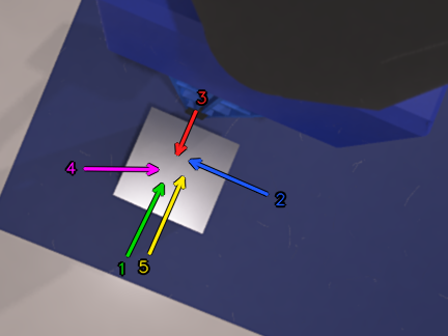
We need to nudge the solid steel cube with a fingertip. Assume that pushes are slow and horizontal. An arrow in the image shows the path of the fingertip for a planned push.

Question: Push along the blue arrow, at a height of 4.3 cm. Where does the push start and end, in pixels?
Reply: From [266, 194] to [190, 161]

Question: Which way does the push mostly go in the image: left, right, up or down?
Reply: left

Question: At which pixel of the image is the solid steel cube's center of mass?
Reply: [172, 170]

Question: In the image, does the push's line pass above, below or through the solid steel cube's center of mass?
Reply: Above it

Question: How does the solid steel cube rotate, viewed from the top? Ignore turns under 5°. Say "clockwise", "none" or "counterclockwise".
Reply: counterclockwise
